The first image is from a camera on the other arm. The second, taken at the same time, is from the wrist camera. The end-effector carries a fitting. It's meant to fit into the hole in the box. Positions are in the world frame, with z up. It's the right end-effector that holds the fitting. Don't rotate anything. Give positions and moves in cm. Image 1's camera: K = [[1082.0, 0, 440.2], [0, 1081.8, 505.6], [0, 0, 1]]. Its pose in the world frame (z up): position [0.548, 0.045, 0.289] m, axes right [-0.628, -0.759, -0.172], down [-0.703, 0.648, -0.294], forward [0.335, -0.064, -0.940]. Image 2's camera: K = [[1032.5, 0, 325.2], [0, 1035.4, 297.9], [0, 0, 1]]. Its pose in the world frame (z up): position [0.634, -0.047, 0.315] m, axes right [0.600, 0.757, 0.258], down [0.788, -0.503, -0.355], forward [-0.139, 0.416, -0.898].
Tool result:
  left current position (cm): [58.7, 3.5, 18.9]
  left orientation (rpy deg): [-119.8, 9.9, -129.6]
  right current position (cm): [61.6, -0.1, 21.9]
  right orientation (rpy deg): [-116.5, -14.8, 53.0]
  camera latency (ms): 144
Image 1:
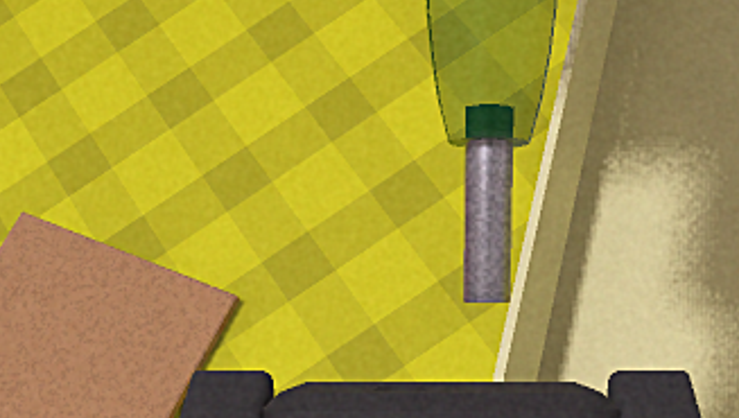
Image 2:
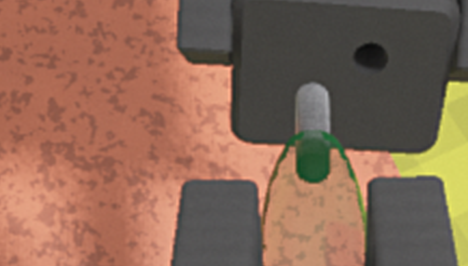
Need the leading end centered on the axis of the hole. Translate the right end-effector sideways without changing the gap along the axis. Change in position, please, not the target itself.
[0.4, 0.6, 0.3]

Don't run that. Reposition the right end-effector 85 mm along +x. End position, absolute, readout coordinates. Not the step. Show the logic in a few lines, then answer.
Now at [61.6, -0.1, 21.9]
Move by [8.5, 0.0, 0.0]
x: 61.6 + 8.5 = 70.1
y: -0.1 + 0.0 = -0.1
z: 21.9 + 0.0 = 21.9
=> [70.1, -0.1, 21.9]
